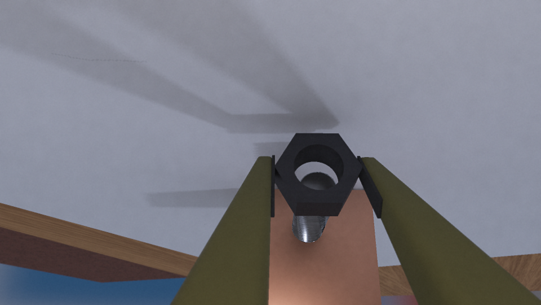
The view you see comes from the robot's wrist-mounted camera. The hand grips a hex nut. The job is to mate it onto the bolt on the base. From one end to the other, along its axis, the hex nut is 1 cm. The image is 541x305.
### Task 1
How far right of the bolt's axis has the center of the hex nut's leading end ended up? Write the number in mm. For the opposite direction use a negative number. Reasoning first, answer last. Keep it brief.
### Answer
Leading end at (315, 182), bolt at (317, 189)
Gap along the axis ≈ 6.7 mm
Pushed straight on, it lands at (313, 191)
Its miss has a component of 4.5 px left
Scale that way ≈ 3.52 px/mm
Offset = 4.5 / 3.52 = 1.3 mm
So: -1.3
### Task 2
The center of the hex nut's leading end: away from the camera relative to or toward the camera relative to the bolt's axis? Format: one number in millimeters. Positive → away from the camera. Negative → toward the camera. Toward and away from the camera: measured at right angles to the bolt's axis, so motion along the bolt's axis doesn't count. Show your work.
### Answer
Leading end at (315, 182), bolt at (317, 189)
Gap along the axis ≈ 6.7 mm
Pushed straight on, it lands at (313, 191)
Its miss has a component of 2.3 px toward the camera
Scale that way ≈ 3.28 px/mm
Offset = 2.3 / 3.28 = 0.7 mm
So: -0.7
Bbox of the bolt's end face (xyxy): [297, 171, 337, 209]
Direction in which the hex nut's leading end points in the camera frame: [0.01, 0.46, 0.89]
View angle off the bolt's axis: 21°
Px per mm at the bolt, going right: 3.5
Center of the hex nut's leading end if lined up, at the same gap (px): (320, 181)
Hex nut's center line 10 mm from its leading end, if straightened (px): (318, 168)
